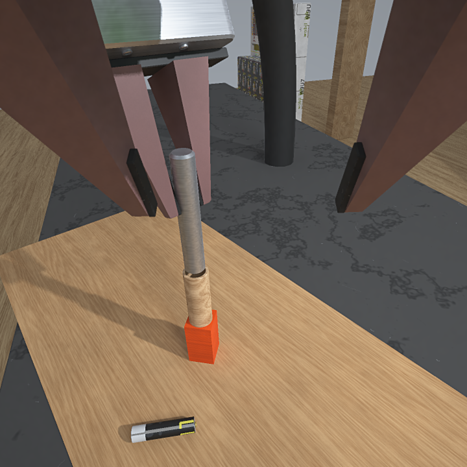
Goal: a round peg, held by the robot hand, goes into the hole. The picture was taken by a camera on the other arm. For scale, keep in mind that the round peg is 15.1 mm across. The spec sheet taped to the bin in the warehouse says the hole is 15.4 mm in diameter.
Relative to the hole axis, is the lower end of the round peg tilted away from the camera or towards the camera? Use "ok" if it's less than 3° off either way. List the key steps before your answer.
If it were straight, the round peg would be seen about 51° from end-on
It's seen about 49° from end-on
Its top leans 51 - 49 = 2° towards the camera, so its lower end points away from the camera
Final answer: ok
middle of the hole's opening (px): [195, 271]
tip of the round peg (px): [195, 268]
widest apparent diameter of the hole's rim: 21 px
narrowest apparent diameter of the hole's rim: 13 px
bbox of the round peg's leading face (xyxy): [187, 263, 203, 274]
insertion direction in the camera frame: [0.03, 0.83, 0.55]
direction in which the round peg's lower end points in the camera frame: [0.02, 0.81, 0.58]
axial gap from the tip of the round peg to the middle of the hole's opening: 2.3 mm
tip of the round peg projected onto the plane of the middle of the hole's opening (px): [195, 270]
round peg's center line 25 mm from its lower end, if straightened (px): [192, 240]
